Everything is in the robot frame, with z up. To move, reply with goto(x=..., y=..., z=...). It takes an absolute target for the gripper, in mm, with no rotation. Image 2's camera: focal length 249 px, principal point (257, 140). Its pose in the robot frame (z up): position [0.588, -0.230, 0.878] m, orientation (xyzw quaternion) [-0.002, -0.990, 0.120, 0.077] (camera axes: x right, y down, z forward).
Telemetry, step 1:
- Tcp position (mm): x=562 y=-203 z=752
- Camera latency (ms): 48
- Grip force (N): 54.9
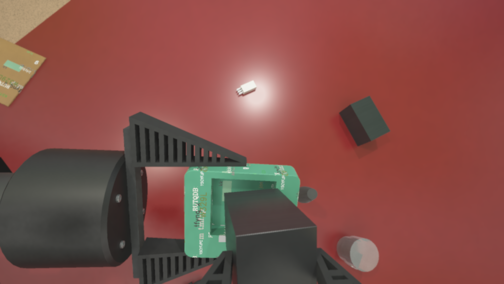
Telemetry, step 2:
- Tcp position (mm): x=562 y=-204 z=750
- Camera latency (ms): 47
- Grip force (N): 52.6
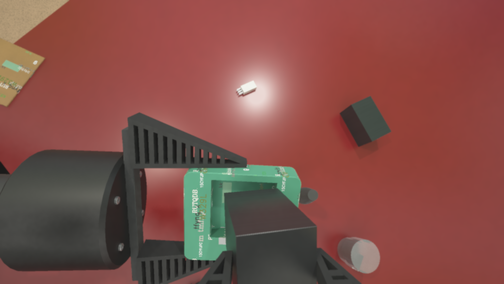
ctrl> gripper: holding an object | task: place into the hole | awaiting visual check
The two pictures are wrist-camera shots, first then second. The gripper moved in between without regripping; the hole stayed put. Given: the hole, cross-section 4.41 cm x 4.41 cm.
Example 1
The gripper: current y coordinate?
-204 mm

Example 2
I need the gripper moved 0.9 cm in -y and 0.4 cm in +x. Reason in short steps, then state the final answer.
Now at x=562 y=-204 z=750
Move by x=4 y=-9 z=0
x: 562 + 4 = 566
y: -204 - 9 = -213
z: 750 + 0 = 750
Answer: goto(x=566, y=-213, z=750)

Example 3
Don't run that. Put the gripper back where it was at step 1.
goto(x=562, y=-203, z=752)
